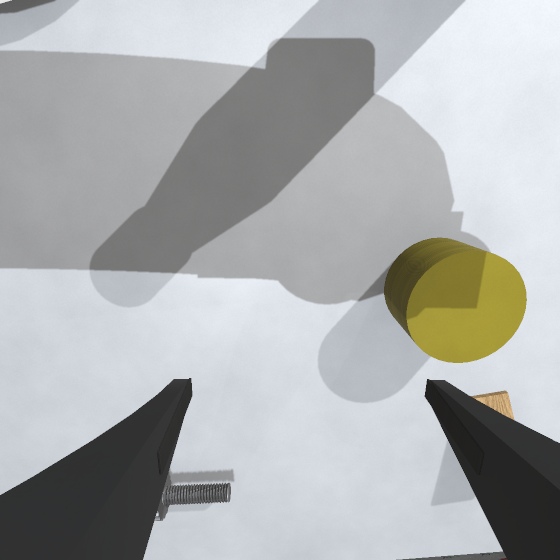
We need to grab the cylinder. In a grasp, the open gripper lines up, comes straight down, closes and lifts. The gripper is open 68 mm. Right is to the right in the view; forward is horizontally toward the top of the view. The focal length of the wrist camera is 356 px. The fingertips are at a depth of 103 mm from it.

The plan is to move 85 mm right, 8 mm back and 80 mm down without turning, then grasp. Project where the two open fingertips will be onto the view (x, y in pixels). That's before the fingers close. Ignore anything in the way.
(394, 311) and (525, 312)

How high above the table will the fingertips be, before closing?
35 mm

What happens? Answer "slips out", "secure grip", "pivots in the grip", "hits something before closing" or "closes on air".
secure grip
